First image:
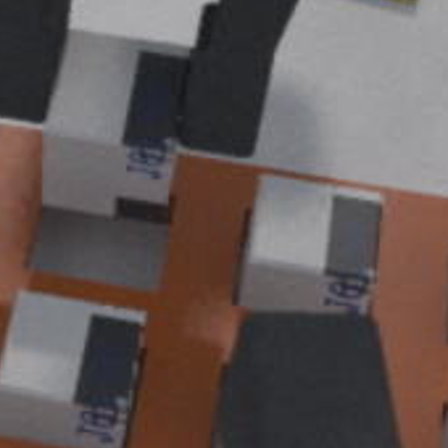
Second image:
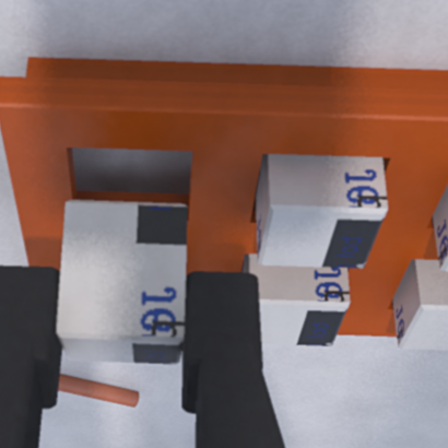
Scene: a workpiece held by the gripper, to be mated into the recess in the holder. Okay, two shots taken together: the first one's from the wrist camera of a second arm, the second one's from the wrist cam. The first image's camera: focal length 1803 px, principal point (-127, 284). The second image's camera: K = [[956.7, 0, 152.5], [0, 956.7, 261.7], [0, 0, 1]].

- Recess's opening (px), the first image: (101, 231)
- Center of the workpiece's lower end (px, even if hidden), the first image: (112, 165)
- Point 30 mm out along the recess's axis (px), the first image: (121, 80)
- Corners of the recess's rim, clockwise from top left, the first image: (48, 174), (176, 196), (158, 292), (24, 268)
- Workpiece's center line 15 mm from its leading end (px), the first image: (118, 107)
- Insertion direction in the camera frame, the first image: [0.01, 0.65, 0.76]
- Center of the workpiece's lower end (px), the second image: (128, 220)
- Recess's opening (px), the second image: (130, 186)
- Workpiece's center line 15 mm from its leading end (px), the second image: (123, 317)
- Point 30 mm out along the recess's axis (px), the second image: (121, 358)
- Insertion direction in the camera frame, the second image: [0.03, -0.86, 0.50]
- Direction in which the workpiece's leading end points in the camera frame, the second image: [0.04, -0.96, 0.29]
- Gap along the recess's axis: 9 mm
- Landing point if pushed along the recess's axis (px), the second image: (131, 169)
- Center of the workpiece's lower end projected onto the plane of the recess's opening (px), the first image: (106, 210)

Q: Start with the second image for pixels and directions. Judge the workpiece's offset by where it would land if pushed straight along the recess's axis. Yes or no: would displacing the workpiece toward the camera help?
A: No

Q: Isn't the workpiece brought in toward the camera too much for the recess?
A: Yes

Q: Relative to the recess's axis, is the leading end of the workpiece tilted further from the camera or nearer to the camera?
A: Nearer

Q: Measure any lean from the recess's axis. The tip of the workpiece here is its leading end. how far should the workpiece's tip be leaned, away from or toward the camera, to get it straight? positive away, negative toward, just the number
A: +13°
